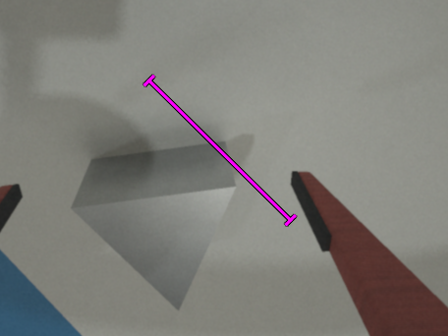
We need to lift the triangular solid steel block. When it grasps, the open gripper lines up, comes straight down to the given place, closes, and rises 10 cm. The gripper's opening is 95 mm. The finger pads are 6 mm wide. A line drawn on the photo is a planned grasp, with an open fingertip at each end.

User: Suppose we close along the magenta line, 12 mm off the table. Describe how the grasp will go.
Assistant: It slips out of the fingers as they lift.
